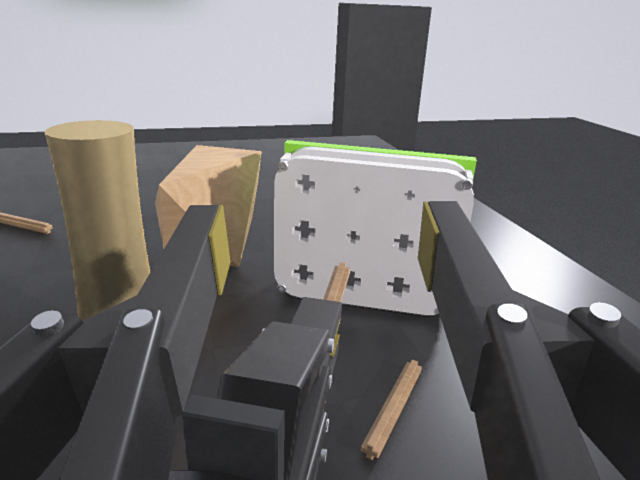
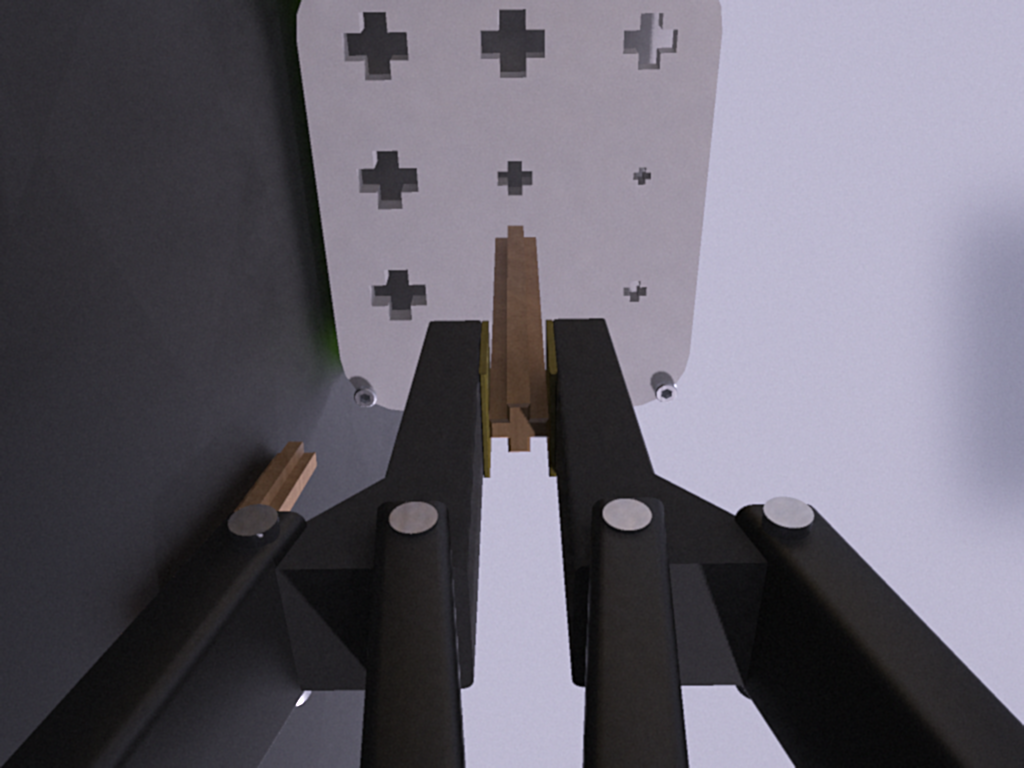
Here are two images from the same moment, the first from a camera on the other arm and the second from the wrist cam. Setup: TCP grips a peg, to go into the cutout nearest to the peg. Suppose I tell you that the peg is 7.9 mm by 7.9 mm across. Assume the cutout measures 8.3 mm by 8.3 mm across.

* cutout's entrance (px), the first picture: x=352, y=237
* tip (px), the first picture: x=342, y=268
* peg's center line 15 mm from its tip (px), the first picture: x=338, y=282
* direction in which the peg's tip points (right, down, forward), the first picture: [0.19, -0.42, 0.89]
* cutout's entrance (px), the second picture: x=514, y=178
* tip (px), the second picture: x=515, y=243
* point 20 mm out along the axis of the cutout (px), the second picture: x=515, y=208
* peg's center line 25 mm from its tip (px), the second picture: x=516, y=300
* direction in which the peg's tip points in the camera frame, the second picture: [0.00, -0.52, 0.85]
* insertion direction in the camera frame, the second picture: [0.00, -0.52, 0.85]
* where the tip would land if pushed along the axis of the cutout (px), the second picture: x=514, y=178
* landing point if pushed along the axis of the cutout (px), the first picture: x=352, y=237
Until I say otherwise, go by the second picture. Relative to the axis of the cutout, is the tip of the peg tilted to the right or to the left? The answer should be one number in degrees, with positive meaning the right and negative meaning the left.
0
